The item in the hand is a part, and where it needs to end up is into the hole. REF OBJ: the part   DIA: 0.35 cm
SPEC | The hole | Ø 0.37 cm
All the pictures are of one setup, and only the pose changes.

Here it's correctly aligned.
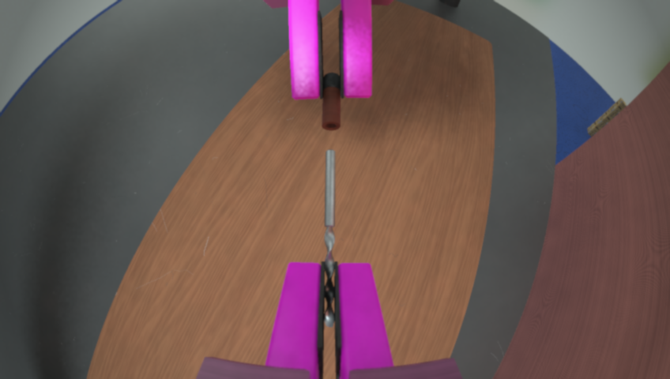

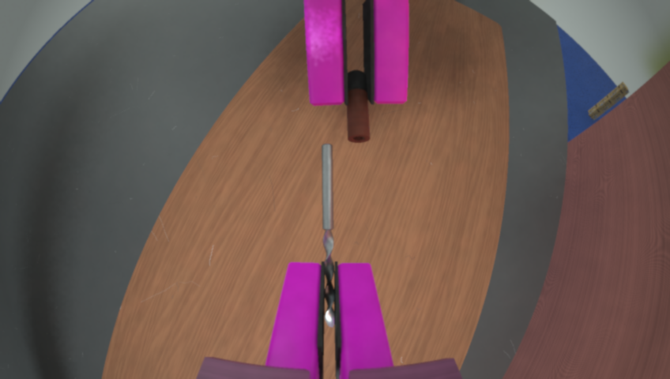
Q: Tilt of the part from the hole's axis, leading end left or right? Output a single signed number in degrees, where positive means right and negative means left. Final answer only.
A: 0.3
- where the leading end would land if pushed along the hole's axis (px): [327, 143]
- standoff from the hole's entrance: 0 mm

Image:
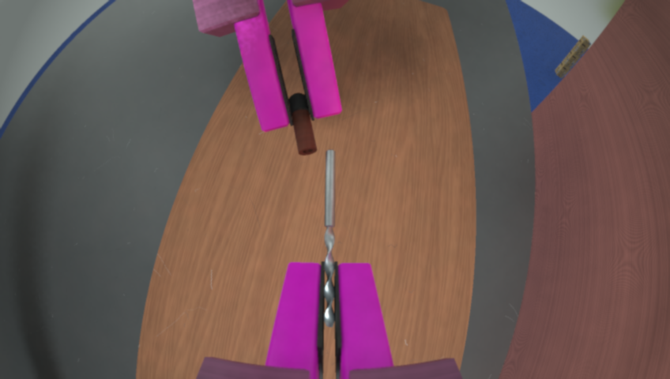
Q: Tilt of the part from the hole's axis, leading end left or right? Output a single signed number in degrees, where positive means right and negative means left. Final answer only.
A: 13.0
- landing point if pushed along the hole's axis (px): [329, 145]
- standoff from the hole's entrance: 2 mm

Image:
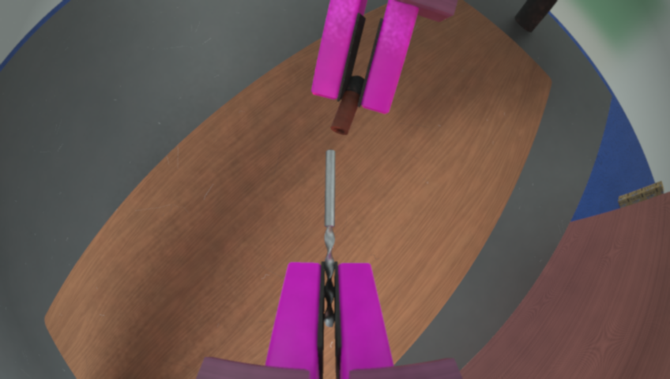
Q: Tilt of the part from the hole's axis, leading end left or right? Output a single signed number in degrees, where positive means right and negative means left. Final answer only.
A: -18.0
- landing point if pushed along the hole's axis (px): [339, 128]
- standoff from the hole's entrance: 9 mm

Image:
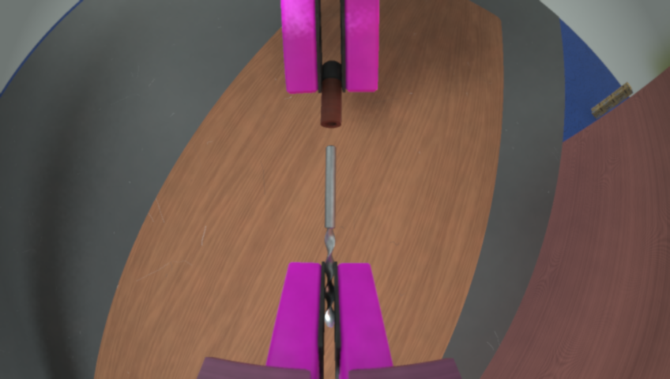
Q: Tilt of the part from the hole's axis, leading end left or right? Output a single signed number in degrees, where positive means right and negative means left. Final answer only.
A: 0.0
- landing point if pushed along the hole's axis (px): [331, 127]
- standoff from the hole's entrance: 7 mm

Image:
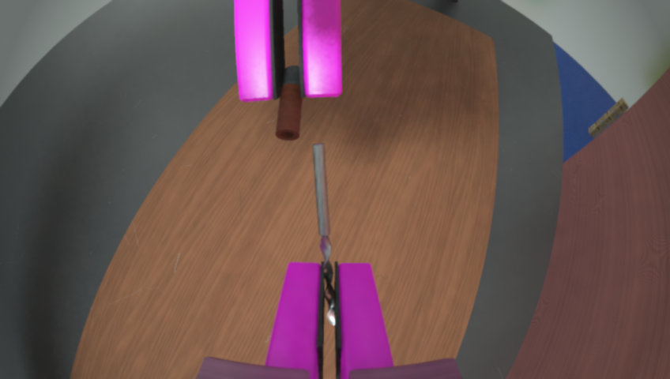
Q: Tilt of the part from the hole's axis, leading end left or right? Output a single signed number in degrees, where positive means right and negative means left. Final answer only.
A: -7.1
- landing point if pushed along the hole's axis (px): [318, 138]
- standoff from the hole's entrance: 2 mm

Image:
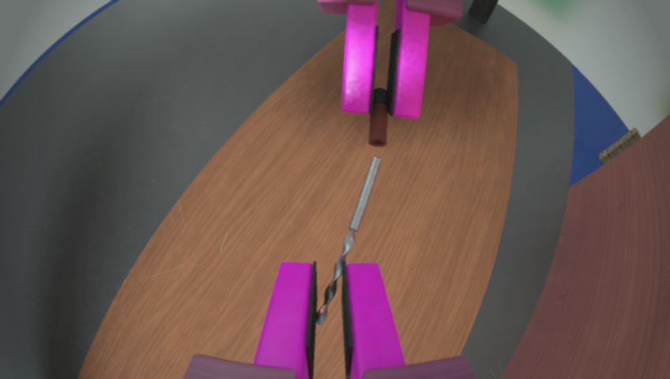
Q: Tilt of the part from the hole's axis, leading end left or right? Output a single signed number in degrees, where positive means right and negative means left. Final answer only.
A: 13.6
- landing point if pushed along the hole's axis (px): [378, 140]
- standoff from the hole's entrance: 7 mm

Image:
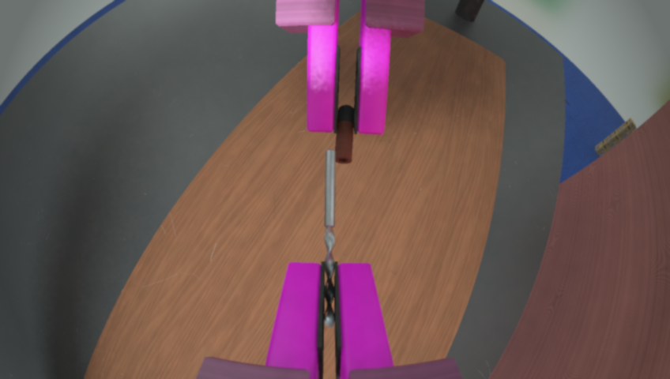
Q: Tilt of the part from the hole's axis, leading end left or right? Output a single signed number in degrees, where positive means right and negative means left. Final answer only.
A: -4.0
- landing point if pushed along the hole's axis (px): [330, 150]
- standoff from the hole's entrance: 0 mm
